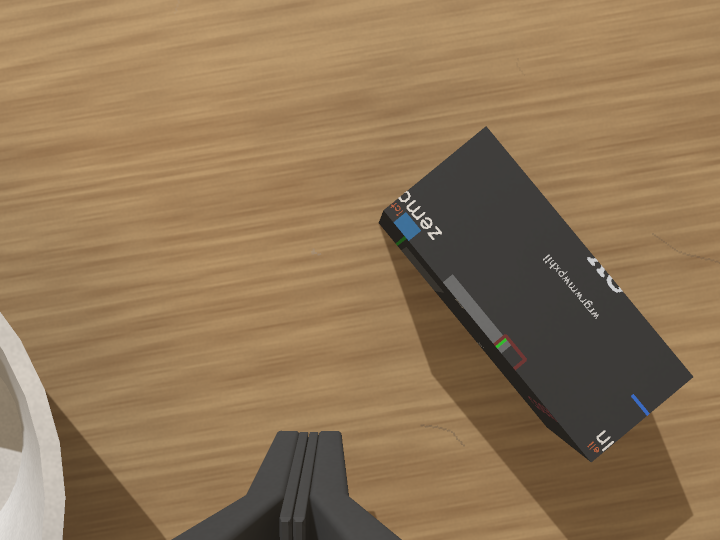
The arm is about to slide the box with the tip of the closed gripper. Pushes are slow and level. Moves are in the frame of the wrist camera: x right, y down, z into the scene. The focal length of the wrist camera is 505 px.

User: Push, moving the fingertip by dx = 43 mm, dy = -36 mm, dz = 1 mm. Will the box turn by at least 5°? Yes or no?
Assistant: No

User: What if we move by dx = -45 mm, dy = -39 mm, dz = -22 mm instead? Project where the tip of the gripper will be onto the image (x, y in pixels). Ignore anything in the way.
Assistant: (35, 295)

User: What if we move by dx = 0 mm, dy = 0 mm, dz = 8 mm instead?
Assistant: (313, 455)
